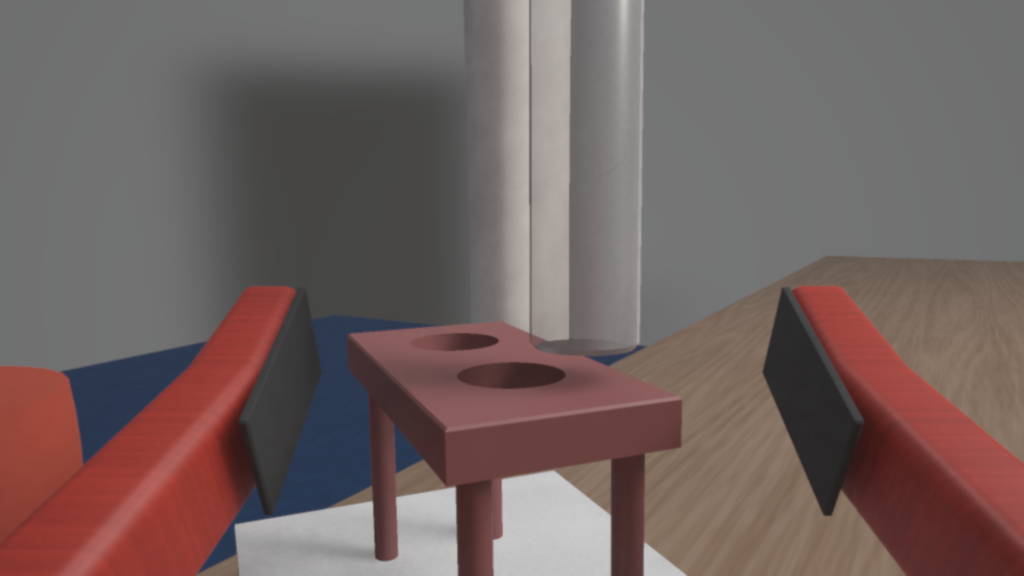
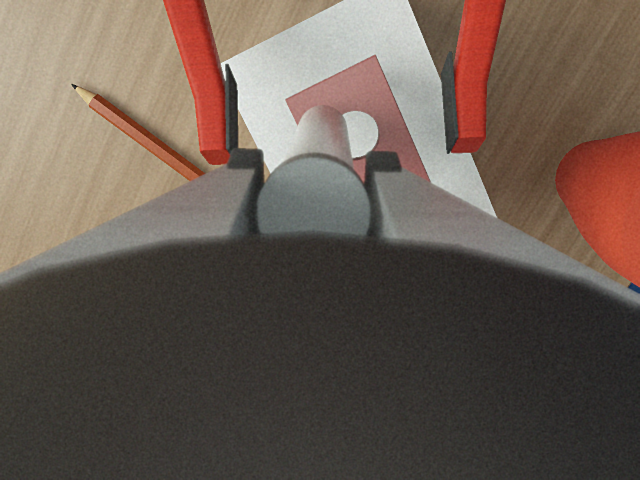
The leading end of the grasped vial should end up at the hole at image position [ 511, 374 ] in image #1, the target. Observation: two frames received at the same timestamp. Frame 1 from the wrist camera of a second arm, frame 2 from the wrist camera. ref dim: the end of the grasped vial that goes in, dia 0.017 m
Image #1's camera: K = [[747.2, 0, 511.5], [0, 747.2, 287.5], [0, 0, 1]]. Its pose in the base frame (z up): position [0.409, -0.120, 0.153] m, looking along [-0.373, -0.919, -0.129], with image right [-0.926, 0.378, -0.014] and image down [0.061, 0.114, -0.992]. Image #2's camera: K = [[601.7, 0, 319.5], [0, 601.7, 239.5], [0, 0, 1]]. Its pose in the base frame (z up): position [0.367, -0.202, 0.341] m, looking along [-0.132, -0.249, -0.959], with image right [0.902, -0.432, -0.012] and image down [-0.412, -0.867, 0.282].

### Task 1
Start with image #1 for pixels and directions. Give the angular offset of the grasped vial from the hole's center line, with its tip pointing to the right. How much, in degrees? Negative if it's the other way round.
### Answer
-1
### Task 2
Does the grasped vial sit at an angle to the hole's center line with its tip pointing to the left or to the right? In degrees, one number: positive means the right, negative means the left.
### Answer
-1
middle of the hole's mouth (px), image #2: (355, 136)
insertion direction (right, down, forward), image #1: [0.01, 0.99, 0.13]
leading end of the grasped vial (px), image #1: (584, 346)
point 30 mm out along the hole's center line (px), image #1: (508, 186)
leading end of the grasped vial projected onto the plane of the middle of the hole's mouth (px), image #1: (584, 379)
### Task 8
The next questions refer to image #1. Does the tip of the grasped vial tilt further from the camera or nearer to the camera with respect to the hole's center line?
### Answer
nearer
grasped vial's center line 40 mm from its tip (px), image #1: (585, 83)
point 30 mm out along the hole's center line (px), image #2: (359, 147)
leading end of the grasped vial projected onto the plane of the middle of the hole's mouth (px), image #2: (323, 128)
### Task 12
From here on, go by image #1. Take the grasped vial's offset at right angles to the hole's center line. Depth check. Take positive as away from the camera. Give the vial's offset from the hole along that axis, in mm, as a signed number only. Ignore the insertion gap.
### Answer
-3.0
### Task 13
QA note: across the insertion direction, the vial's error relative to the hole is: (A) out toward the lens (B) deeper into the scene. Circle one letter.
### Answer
A
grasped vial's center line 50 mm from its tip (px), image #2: (319, 155)
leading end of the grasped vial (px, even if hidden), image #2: (322, 129)
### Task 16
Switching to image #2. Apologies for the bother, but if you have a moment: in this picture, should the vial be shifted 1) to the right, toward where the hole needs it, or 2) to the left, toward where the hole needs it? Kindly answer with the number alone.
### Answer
1
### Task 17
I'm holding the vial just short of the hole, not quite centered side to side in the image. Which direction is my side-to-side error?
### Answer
Leftward.
